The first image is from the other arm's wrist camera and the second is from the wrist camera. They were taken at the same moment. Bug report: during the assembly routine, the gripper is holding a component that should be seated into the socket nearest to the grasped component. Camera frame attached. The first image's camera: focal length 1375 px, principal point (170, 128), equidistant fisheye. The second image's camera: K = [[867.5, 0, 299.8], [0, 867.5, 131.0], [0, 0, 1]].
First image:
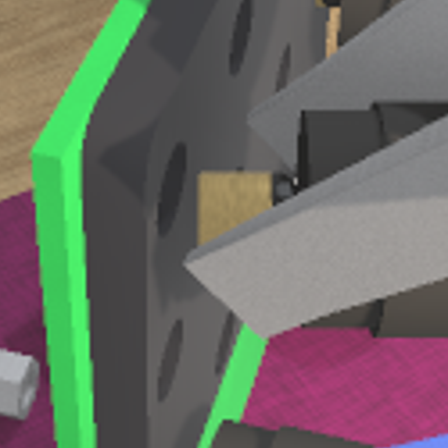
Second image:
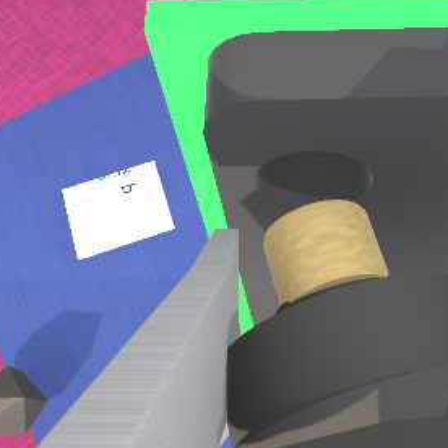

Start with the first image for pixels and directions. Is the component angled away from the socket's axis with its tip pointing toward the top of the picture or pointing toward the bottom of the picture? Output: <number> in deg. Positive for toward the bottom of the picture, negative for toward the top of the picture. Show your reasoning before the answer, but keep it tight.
Tip at (198, 218)
10 mm back along its center line: (249, 219)
If it were straight, that would be at (247, 229)
The difference has a component of 10.4 px toward the top of the picture
At about 5.05 px/mm, that's 10.4 / 5.05 = 2.1 mm
Its back end leans asin(2.1 / 10) = 12° that way, so its tip points toward the bottom of the picture
Answer: 12
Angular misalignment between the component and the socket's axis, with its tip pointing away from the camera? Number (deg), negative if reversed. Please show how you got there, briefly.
If it were straight, the component would be seen about 79° from end-on
It's seen about 89° from end-on
Its back end leans 89 - 79 = 10° further from the camera, so its tip points nearer to the camera
Answer: -10
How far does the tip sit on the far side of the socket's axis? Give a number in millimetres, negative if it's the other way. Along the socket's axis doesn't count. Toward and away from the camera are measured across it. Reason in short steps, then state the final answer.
The first image: tip at (198, 218), socket at (172, 189)
The second image: tip at (314, 227), socket at (313, 181)
Let g be the gap along the axis, d the offset away from the first image's camera, and s the offset downward in the first image
s ≈ 4.6 mm
In the first image it looks 6.4 mm out along the axis: 0.98 g + 0.21 d = 6.4
In the second image it looks 0.1 mm across the axis (right is positive): 0.72 d - 0.69 s = 0.1
Solving: g = 5.6 mm, d = 4.5 mm
Answer: 4.5
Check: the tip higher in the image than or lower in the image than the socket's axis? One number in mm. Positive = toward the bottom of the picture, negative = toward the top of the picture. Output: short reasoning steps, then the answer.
Tip at (198, 218), socket at (172, 189)
Gap along the axis ≈ 5.5 mm
Pushed straight in, it lands at (171, 212)
Its miss has a component of 23.1 px toward the bottom of the picture
Scale that way ≈ 5.05 px/mm
Offset = 23.1 / 5.05 = 4.6 mm
Answer: 4.6
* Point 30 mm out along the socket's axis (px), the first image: (322, 221)
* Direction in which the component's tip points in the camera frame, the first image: [-1.00, 0.00, 0.03]
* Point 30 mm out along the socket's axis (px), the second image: (314, 357)
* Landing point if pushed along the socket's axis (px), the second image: (314, 198)
